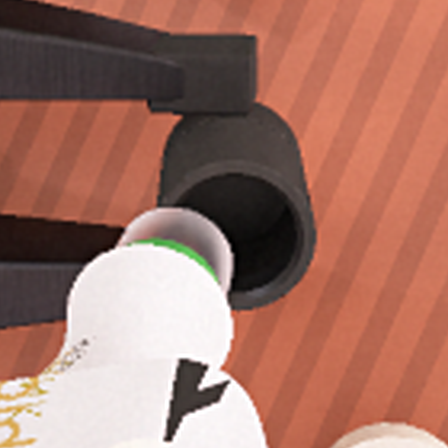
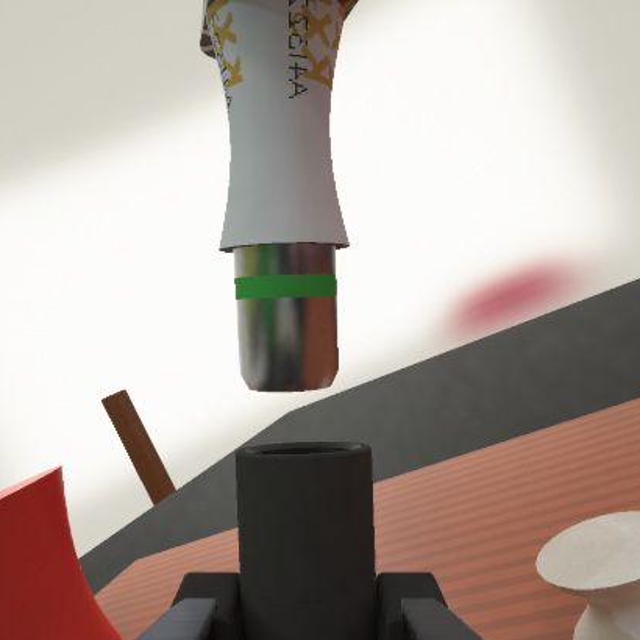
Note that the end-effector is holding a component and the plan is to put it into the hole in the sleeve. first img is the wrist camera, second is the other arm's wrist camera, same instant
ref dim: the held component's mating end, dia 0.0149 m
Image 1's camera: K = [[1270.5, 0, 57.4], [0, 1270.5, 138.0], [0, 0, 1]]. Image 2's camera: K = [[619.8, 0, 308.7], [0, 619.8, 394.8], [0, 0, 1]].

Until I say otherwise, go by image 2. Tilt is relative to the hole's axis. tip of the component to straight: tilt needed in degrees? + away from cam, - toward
-8°

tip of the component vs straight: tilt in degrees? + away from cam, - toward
+8°

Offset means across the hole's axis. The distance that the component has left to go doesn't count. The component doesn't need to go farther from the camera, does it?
Yes, it does.

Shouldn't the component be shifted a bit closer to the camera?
No

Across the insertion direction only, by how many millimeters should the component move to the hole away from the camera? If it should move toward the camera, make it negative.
+7.3 mm

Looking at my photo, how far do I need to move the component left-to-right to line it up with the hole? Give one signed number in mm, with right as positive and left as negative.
+1.8 mm

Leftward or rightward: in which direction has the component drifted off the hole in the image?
Leftward

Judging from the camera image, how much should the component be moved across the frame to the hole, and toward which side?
1.8 mm toward the right
